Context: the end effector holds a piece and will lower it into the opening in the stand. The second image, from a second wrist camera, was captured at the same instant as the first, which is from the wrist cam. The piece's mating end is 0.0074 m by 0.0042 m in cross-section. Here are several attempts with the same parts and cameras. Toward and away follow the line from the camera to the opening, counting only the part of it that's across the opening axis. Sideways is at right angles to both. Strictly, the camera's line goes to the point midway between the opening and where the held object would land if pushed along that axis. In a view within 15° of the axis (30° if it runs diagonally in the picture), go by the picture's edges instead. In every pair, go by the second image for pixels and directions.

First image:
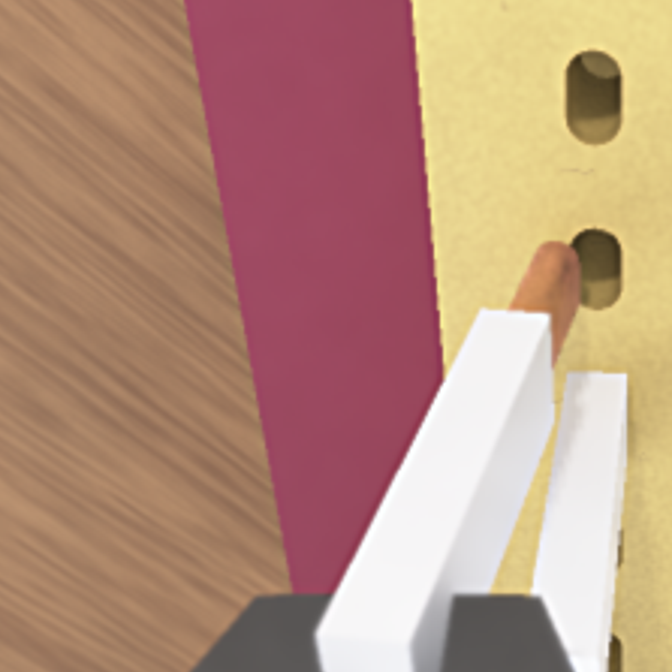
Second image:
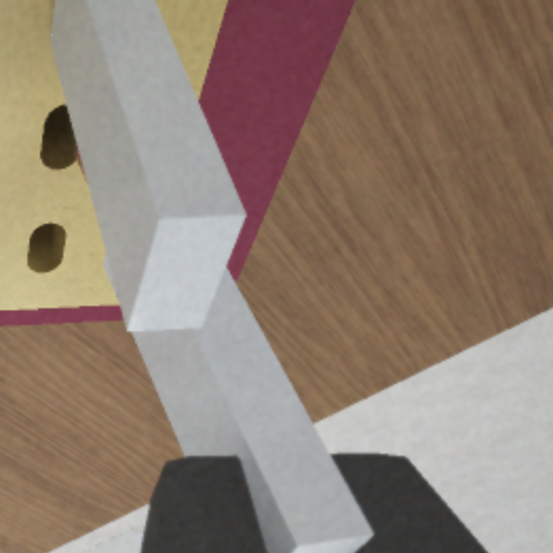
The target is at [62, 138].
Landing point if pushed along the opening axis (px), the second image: [93, 131]

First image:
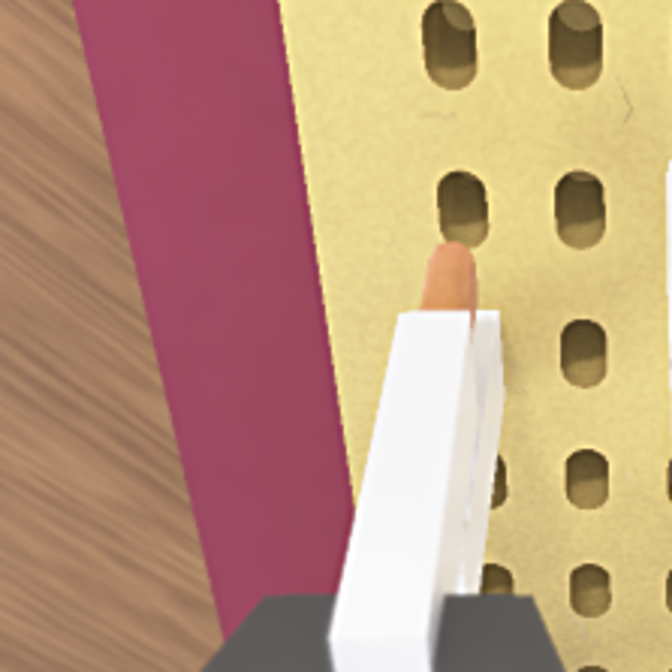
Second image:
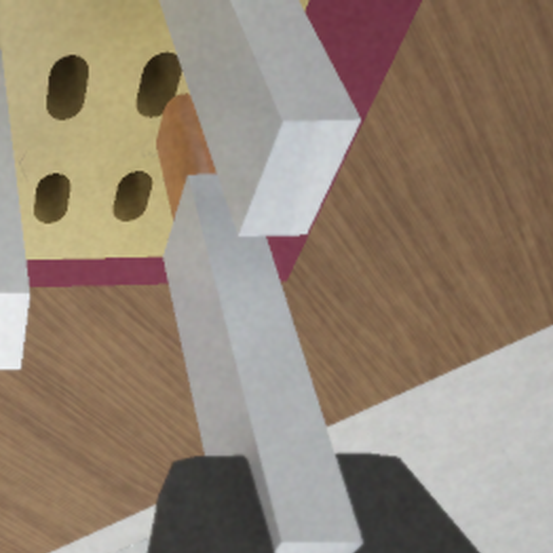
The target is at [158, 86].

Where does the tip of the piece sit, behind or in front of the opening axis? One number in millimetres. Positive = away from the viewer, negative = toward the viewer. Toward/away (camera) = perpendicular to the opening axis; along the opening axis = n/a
-1.5
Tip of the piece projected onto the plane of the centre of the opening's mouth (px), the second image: [161, 72]

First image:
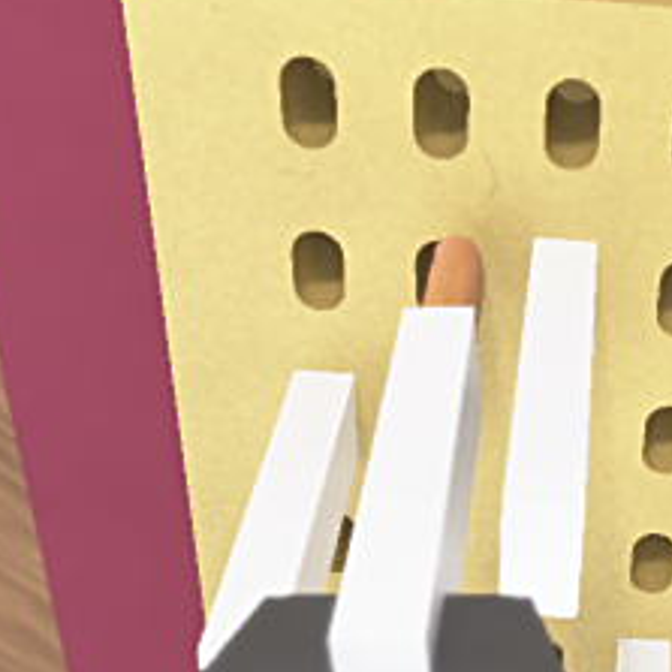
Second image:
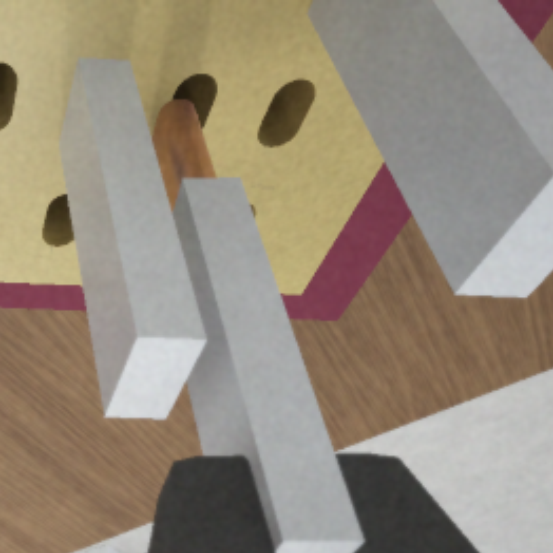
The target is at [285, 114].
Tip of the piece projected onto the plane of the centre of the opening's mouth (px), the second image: [169, 122]

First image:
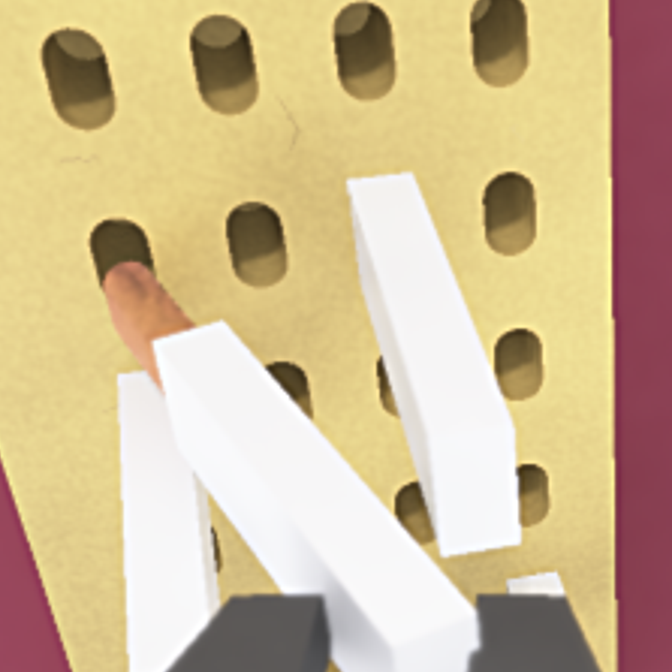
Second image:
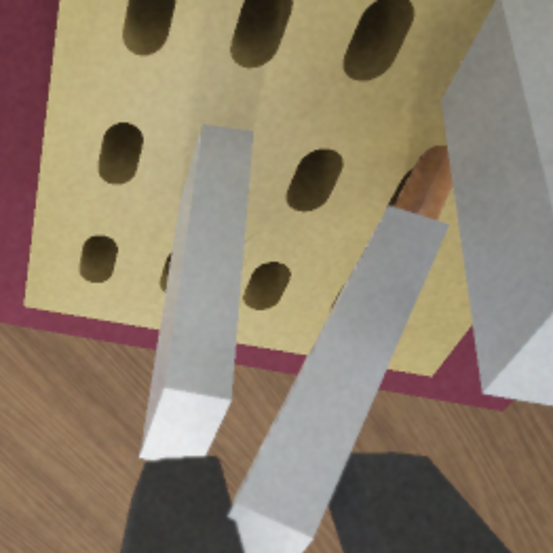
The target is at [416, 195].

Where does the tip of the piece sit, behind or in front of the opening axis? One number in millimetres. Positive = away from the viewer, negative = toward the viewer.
-2.6
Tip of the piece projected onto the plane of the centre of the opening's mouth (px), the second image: [431, 171]

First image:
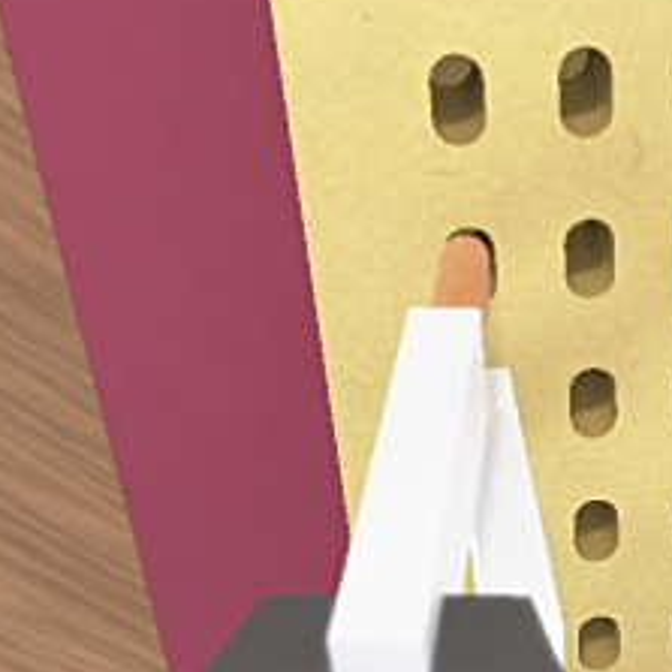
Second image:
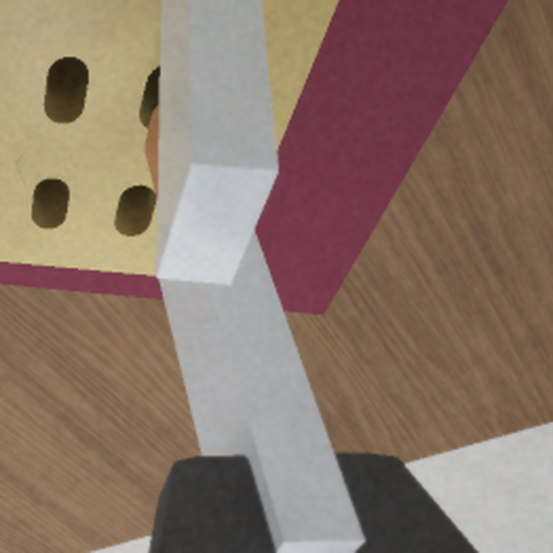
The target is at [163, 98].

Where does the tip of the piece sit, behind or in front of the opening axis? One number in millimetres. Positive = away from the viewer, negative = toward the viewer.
1.4
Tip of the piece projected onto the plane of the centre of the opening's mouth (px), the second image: [166, 109]
